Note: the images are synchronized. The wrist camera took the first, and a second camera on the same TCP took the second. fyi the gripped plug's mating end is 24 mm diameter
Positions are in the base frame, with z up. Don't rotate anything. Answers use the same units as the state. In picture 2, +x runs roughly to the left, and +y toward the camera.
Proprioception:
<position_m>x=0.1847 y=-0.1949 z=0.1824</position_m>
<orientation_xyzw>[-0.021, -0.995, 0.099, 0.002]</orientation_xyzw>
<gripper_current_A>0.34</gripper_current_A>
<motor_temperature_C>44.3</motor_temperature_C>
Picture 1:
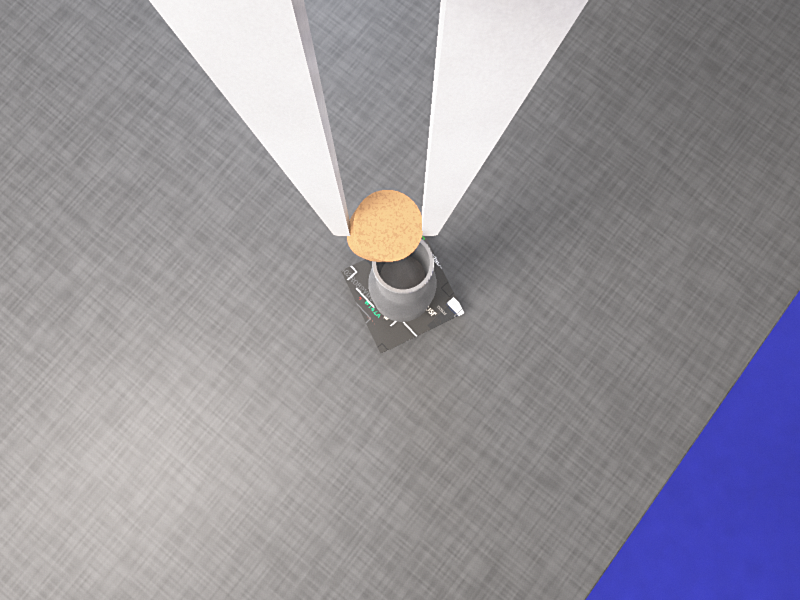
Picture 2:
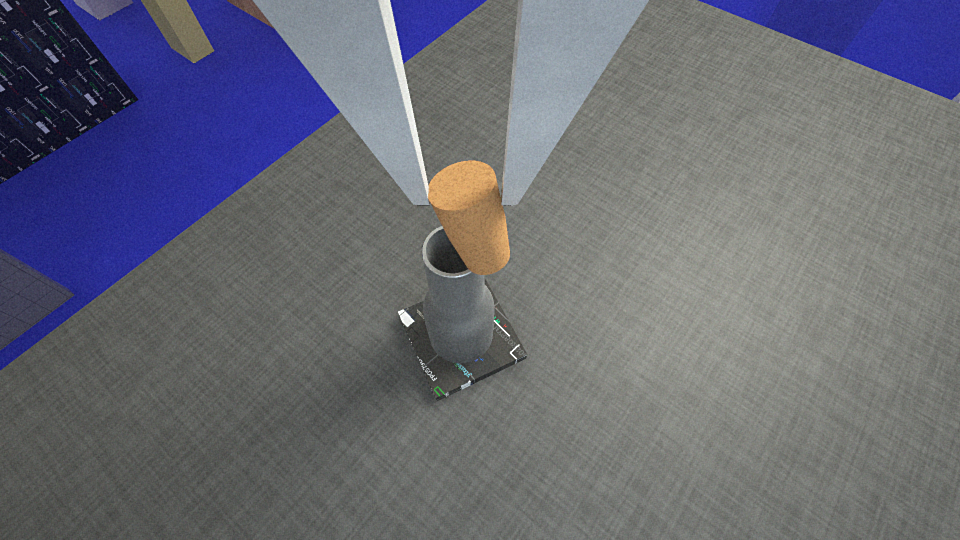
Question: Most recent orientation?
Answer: [-0.021, -0.995, 0.099, 0.002]
